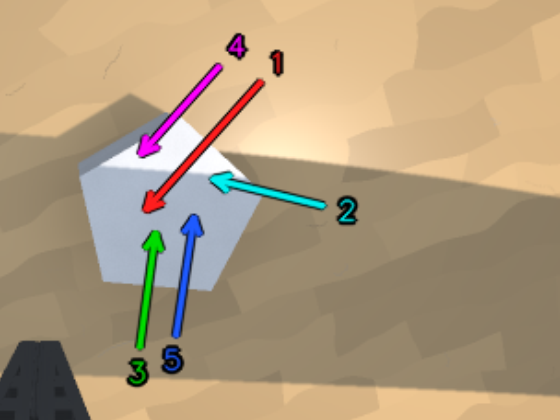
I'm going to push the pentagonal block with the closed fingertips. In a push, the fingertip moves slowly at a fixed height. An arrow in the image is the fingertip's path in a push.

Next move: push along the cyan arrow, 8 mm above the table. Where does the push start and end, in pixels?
From (322, 205) to (213, 179)

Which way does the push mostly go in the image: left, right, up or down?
left

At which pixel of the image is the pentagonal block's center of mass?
(160, 204)

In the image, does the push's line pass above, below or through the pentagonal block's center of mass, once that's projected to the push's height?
Above it

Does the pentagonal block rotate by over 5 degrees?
Yes.
